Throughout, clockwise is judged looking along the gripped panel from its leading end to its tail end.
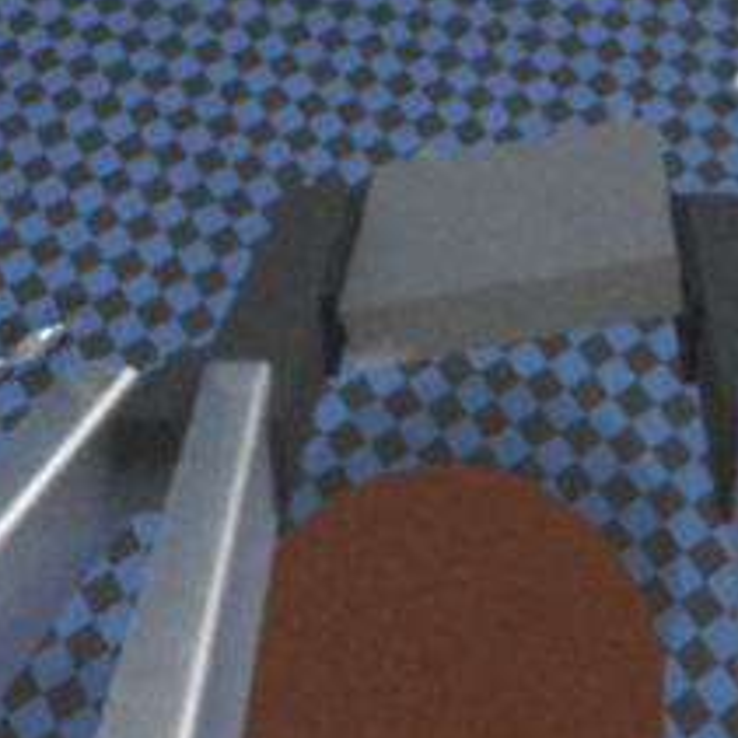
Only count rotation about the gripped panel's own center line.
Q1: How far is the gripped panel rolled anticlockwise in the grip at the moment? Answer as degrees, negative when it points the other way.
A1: -13
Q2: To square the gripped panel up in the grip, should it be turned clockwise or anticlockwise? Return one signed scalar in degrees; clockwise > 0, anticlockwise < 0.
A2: -13
